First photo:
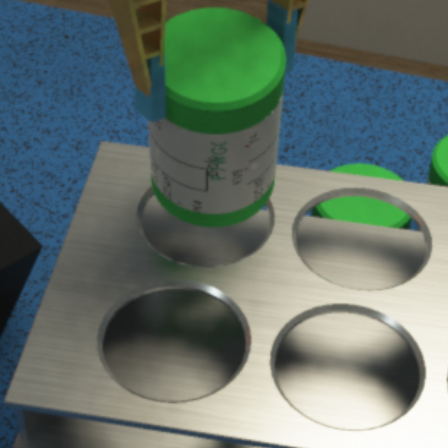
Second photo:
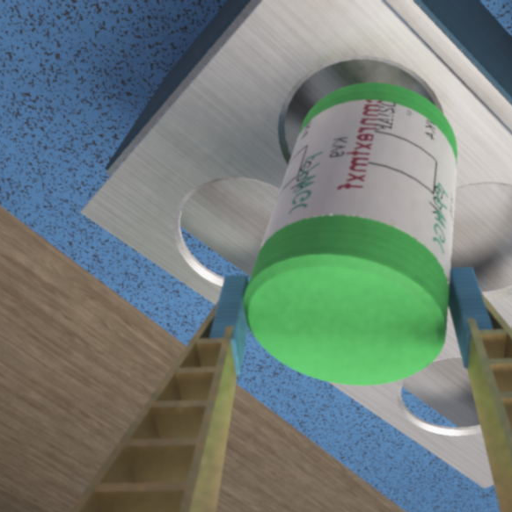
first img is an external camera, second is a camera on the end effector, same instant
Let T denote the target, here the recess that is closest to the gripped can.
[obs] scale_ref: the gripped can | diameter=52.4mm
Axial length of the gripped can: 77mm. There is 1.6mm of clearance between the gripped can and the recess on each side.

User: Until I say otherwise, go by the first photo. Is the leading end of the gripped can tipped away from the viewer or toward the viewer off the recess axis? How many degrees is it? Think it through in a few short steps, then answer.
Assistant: Leading end at (212, 179)
50 mm back along its center line: (214, 101)
If it were straight, that would be at (214, 88)
The difference has a component of 12.2 px toward the viewer
At about 1.64 px/mm, that's 12.2 / 1.64 = 7.4 mm
Its tail end leans asin(7.4 / 50) = 9° that way, so its leading end points away from the viewer
Answer: Away, 9°

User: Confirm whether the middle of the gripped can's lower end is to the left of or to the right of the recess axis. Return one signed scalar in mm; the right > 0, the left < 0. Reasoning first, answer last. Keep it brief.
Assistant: Leading end at (212, 179), recess at (205, 215)
Gap along the axis ≈ 15.1 mm
Pushed straight in, it lands at (212, 204)
Its miss has a component of 6.4 px to the right
Scale that way ≈ 2.32 px/mm
Offset = 6.4 / 2.32 = 2.8 mm
Answer: 2.8

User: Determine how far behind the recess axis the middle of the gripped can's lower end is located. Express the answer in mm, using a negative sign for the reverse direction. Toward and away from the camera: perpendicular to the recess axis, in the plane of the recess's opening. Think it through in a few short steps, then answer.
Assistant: The first photo: leading end at (212, 179), recess at (205, 215)
The second photo: leading end at (377, 149), recess at (361, 136)
Let g be the gap along the axis, d the offset away from the first photo's camera, and s the offset to the right in the first photo
s ≈ 2.7 mm
In the first photo it looks 15.2 mm out along the axis: 0.69 g + 0.72 d = 15.2
In the second photo it looks 3.5 mm out along the axis: 0.48 g - 0.75 d + 0.44 s = 3.5
Solving: g = 15.1 mm, d = 6.6 mm
Answer: 6.6
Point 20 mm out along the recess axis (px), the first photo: (206, 181)
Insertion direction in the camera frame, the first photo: [-0.03, 0.72, 0.69]
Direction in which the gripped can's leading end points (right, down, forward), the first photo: [-0.03, 0.61, 0.79]
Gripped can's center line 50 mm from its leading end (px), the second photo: (355, 256)
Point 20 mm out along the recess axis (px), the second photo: (358, 166)
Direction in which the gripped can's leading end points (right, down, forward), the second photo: [0.18, -0.72, 0.67]
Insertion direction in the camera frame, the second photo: [0.10, -0.64, 0.76]
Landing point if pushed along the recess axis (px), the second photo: (378, 127)

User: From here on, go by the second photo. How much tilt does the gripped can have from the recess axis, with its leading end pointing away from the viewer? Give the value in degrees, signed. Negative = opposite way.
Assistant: -7

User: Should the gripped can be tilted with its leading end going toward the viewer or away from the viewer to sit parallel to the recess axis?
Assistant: Away
